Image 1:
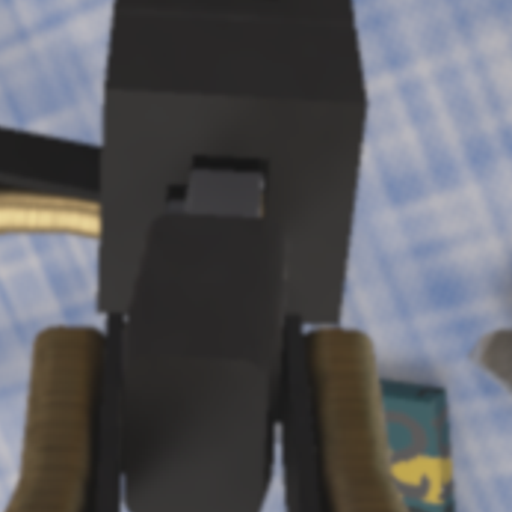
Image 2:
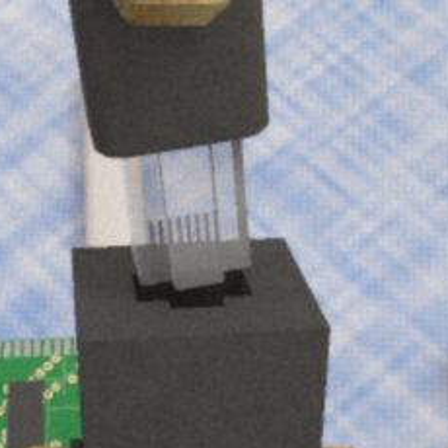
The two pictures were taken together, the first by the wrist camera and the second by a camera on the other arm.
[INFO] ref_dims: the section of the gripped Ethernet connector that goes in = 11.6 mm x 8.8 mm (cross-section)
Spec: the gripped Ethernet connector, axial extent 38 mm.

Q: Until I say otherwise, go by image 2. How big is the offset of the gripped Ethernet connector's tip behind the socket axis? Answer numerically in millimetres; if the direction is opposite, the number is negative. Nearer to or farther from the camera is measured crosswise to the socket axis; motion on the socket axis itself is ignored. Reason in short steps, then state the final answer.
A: Image 2: tip at (191, 263), socket at (191, 284)
Image 1: tip at (225, 227), socket at (226, 213)
Let g be the gap along the axis, d the offset away from image 2's camera, and s the offset to the right in image 2
s ≈ 0.0 mm
In image 2 it looks 2.3 mm out along the axis: 0.91 g + 0.4 d = 2.3
In image 1 it looks -0.1 mm across the axis (right is positive): 0.98 d - 0.2 s = -0.1
Solving: g = 2.6 mm, d = -0.1 mm
So: -0.1
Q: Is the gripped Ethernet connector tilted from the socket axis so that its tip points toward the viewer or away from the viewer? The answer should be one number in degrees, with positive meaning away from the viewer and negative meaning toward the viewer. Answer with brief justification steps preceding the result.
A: Tip at (191, 263)
20 mm back along its center line: (171, 76)
If it were straight, that would be at (192, 69)
The difference has a component of 4.7 px toward the viewer
At about 2.65 px/mm, that's 4.7 / 2.65 = 1.8 mm
Its back end leans asin(1.8 / 20) = 5° that way, so its tip points away from the viewer
So: +5
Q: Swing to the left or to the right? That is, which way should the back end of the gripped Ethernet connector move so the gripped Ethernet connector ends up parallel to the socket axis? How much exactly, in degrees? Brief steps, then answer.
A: Tip at (191, 263)
20 mm back along its center line: (171, 76)
If it were straight, that would be at (192, 69)
The difference has a component of 20.7 px to the left
At about 10.4 px/mm, that's 20.7 / 10.4 = 2.0 mm
Its back end leans asin(2.0 / 20) = 6° that way, so its tip points to the right
So: Right, 6 deg
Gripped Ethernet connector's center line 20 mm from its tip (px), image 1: (210, 329)
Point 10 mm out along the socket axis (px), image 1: (227, 270)
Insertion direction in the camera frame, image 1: [0.01, -0.57, 0.82]
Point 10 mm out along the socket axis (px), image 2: (191, 194)
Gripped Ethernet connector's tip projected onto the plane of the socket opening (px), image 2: (191, 285)
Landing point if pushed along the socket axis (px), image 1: (225, 213)
